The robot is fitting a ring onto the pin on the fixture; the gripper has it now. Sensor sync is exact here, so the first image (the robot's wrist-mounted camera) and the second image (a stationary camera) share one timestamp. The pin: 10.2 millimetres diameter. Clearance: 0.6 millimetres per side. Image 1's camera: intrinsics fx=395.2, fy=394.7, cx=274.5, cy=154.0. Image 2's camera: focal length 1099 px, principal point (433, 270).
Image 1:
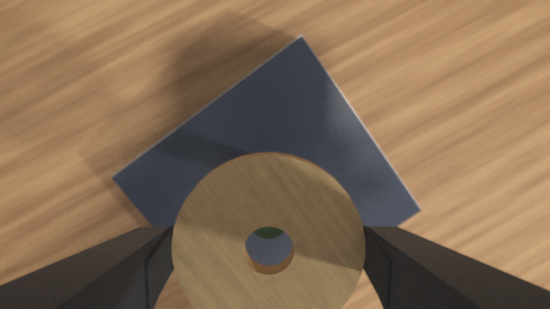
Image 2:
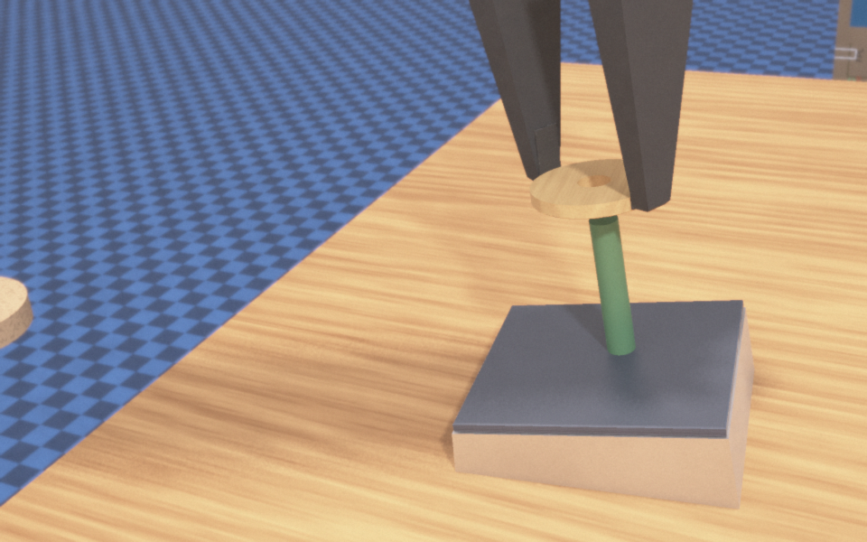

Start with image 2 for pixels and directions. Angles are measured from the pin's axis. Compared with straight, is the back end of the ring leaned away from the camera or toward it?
Away from the camera
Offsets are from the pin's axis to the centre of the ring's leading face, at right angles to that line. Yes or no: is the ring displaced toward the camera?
Yes
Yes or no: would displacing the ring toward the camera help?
No
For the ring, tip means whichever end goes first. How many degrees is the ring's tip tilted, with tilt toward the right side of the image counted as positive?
-2°
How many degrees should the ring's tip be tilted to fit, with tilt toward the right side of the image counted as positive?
2°
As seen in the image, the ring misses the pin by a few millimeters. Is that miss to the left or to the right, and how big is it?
To the left, 1.4 mm
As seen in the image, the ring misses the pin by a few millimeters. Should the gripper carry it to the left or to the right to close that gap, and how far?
To the right, 1.4 mm
